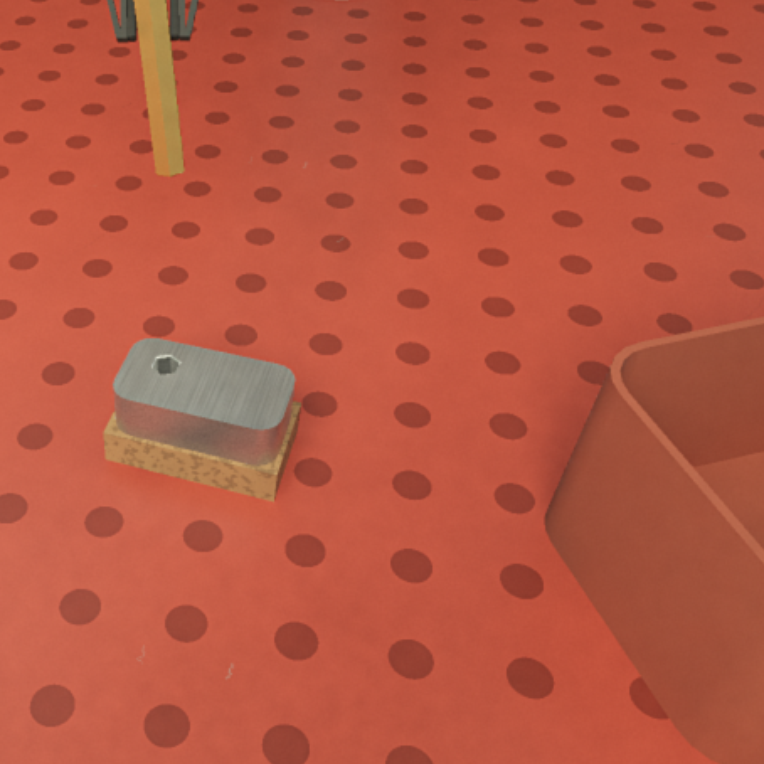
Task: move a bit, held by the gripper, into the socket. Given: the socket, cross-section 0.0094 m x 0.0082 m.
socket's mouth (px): (166, 364)
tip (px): (170, 171)
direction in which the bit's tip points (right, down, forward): [0.13, 0.78, 0.61]
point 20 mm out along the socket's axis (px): (165, 319)
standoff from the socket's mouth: 75.1 mm
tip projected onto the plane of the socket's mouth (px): (172, 363)
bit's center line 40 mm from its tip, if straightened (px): (168, 33)
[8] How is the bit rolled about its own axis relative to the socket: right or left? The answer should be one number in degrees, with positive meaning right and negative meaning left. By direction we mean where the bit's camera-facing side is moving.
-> 18
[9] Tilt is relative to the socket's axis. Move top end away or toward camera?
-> toward
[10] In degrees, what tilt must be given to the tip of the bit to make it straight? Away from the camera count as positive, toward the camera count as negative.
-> +8°
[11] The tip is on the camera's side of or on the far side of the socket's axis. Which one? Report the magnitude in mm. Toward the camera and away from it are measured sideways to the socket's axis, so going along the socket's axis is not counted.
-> far side, 0.3 mm
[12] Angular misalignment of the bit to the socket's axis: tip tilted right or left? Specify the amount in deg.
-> right, 6 degrees
